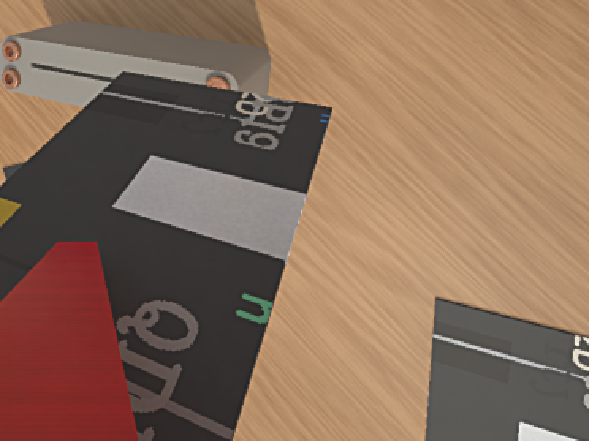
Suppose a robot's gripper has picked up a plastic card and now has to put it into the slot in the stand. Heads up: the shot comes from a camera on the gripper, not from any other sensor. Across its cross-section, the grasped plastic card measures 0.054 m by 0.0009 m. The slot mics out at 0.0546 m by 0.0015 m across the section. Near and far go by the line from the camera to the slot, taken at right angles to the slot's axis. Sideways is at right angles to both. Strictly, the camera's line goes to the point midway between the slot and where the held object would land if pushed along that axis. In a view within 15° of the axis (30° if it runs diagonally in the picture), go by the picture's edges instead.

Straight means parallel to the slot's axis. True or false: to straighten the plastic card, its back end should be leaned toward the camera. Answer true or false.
true

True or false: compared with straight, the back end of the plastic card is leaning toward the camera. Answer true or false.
false

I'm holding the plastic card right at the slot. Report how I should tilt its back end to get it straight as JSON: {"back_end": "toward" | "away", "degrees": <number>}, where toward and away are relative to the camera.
{"back_end": "toward", "degrees": 8.8}

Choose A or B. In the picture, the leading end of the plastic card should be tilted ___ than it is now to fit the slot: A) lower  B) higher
A

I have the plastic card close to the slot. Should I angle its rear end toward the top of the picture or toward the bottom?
Top

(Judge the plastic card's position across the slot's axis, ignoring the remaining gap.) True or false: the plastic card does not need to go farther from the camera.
False

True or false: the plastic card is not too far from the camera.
True

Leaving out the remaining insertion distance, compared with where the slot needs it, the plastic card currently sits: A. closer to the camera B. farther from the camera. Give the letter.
A
